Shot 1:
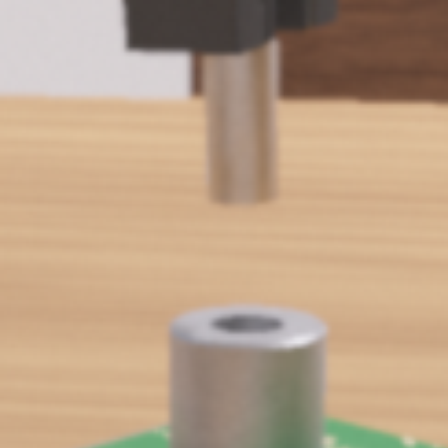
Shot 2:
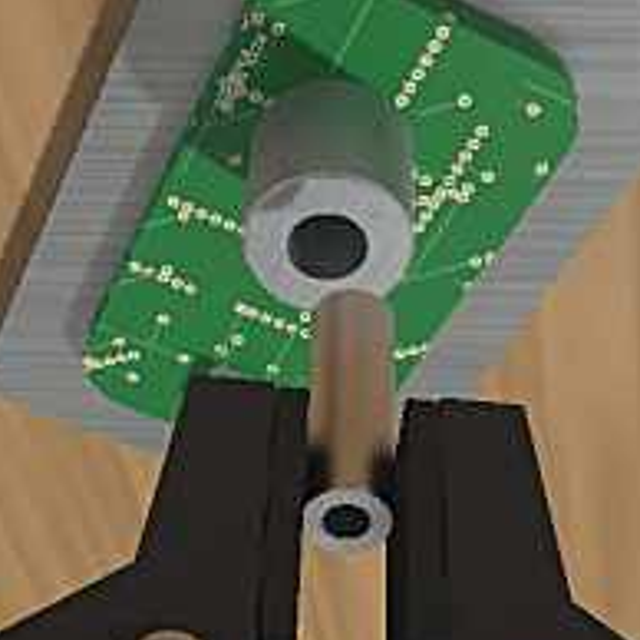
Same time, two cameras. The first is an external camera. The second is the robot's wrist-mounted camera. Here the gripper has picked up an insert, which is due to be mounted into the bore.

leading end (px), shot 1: (243, 198)
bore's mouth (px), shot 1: (247, 324)
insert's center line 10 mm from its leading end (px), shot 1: (240, 94)
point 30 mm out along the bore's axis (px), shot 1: (249, 12)
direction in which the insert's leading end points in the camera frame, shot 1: [0.04, 0.97, 0.26]
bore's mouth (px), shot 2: (327, 247)
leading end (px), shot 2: (351, 323)
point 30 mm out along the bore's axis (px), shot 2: (315, 491)
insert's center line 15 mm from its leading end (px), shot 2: (348, 446)
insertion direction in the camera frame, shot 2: [0.06, -0.75, 0.66]
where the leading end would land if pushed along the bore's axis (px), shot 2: (354, 236)
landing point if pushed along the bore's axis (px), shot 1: (242, 317)

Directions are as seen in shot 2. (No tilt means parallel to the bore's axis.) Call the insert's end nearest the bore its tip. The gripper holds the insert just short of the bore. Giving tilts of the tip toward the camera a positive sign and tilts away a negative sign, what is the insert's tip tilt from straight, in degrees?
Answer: -2°

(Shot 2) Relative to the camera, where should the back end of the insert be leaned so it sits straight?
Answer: Away from the camera

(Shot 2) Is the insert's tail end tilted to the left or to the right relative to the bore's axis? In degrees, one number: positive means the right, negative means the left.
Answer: 0

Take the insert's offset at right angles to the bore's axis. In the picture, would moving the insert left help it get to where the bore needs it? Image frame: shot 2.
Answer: Yes

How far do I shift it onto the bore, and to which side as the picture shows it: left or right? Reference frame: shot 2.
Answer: 2.4 mm to the left

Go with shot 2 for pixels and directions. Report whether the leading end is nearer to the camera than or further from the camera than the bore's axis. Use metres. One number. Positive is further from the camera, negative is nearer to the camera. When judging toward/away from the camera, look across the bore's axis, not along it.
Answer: -0.0013

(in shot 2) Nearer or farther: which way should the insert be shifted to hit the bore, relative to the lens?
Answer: Farther
